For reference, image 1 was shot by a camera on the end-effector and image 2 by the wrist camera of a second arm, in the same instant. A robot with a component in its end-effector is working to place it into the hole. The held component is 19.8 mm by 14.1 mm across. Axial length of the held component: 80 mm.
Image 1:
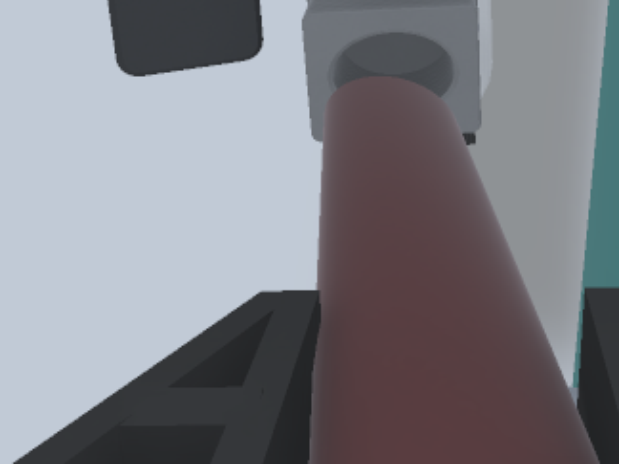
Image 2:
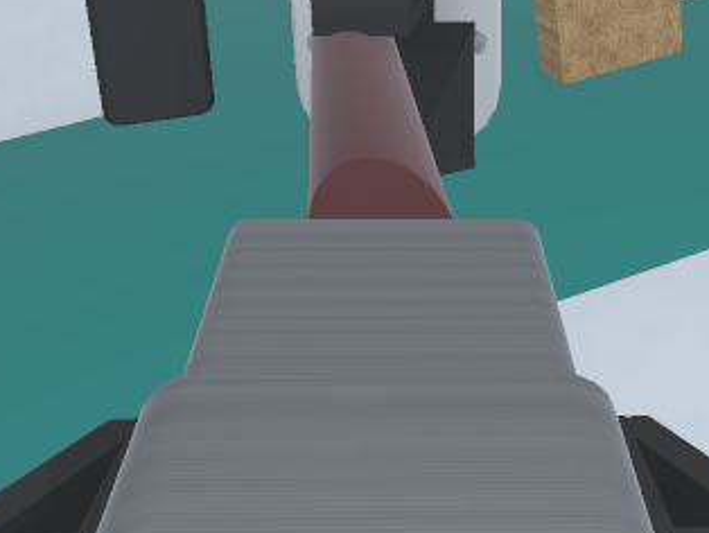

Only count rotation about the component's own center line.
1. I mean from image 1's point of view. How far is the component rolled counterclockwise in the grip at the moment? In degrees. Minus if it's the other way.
-22
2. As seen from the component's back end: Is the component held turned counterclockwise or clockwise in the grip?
Clockwise
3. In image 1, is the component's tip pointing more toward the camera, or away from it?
Away
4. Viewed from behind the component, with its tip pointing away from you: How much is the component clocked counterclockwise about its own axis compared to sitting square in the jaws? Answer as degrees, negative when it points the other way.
-22
